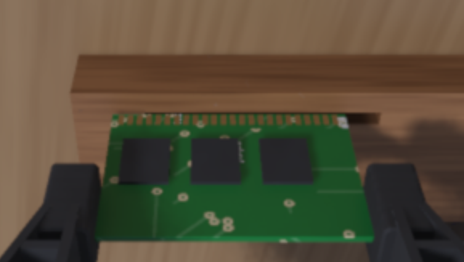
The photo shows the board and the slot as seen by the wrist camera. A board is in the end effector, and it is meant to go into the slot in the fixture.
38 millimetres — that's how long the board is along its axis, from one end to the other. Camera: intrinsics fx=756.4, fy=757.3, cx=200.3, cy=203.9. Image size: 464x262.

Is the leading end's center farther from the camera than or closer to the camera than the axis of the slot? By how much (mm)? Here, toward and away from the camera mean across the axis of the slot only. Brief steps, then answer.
Leading end at (228, 116), slot at (262, 118)
Gap along the axis ≈ 1.4 mm
Pushed straight in, it lands at (228, 113)
Its miss has a component of 8.3 px closer to the camera
Scale that way ≈ 3.72 px/mm
Offset = 8.3 / 3.72 = 2.2 mm
So: 2.2 mm closer
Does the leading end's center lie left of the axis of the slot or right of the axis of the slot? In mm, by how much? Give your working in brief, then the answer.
Leading end at (228, 116), slot at (262, 118)
Gap along the axis ≈ 1.4 mm
Pushed straight in, it lands at (228, 113)
Its miss has a component of 33.4 px left
Scale that way ≈ 4.56 px/mm
Offset = 33.4 / 4.56 = 7.3 mm
So: 7.3 mm left
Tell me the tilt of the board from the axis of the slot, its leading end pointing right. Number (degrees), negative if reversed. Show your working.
Leading end at (228, 116)
30 mm back along its center line: (233, 210)
If it were straight, that would be at (233, 210)
The difference has a component of 0.0 px right
At about 5.31 px/mm, that's 0.0 / 5.31 = 0.0 mm
Its tail end leans asin(0.0 / 30) = 0° that way
So: 0
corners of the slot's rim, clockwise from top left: (144, 112), (381, 112), (379, 124), (144, 124)
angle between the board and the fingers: 0°
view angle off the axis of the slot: 36°
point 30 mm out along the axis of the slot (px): (271, 211)
